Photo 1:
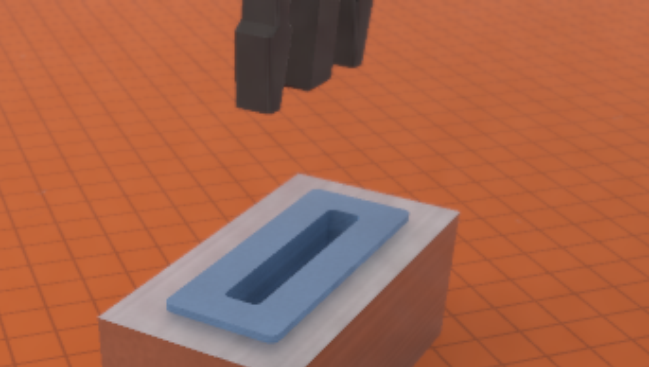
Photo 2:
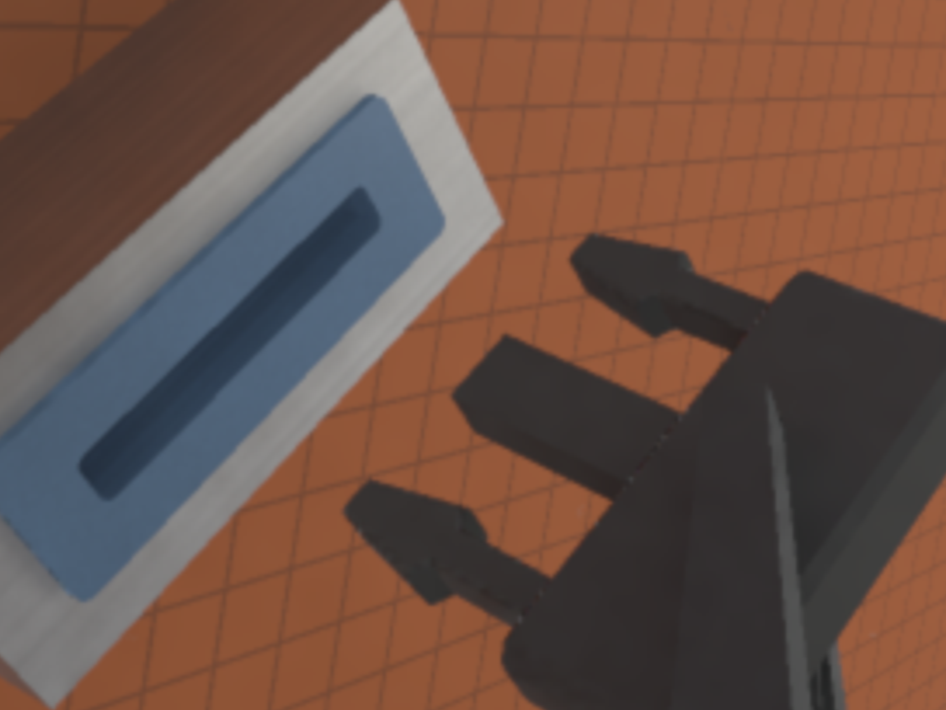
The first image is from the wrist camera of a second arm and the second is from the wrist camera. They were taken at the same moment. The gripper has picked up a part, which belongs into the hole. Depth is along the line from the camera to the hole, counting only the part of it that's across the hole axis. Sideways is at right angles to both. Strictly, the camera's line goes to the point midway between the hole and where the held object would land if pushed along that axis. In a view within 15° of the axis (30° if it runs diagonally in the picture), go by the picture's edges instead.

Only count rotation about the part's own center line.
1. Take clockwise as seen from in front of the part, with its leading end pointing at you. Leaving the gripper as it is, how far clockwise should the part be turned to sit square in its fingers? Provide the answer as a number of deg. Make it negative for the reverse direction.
-3
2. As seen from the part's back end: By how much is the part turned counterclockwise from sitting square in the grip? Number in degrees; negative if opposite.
3
